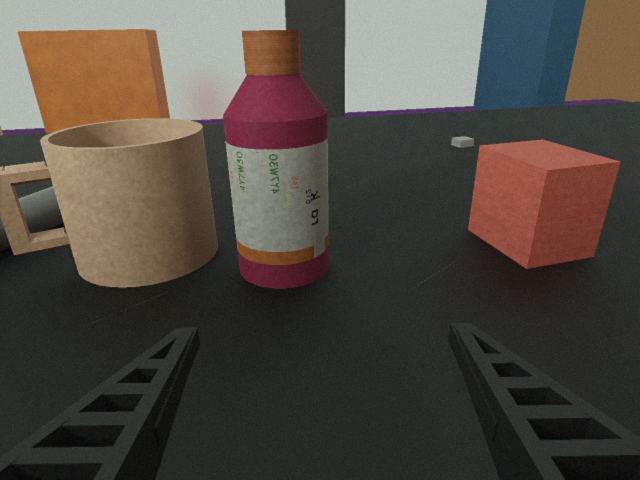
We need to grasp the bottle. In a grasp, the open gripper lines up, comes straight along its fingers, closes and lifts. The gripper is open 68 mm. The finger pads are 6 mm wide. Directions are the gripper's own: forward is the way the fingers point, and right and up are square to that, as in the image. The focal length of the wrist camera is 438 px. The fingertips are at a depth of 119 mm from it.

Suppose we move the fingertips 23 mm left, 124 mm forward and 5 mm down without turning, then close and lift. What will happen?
It slips out as the fingers close.
